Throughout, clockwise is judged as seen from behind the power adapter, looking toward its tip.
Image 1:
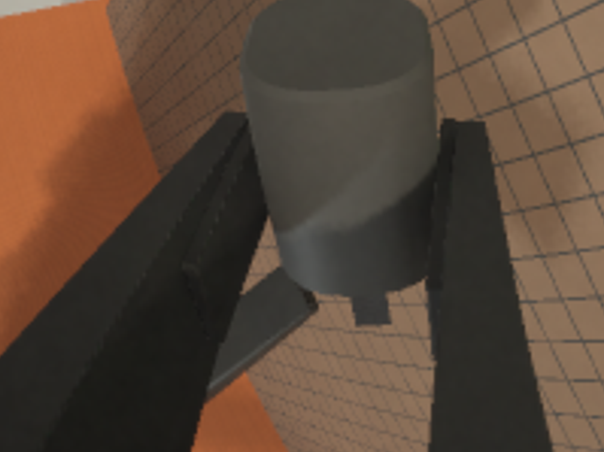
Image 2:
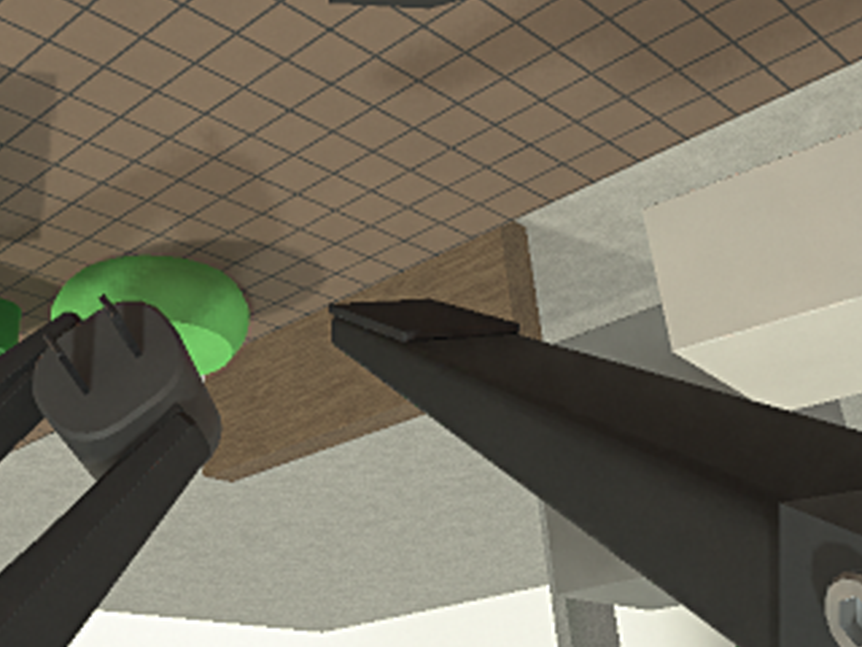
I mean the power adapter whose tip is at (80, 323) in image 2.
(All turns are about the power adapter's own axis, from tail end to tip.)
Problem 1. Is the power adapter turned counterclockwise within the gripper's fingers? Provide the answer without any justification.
yes
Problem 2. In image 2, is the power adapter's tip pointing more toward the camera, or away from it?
toward
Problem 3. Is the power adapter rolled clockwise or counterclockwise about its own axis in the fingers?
counterclockwise
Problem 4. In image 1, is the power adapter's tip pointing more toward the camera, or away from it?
away
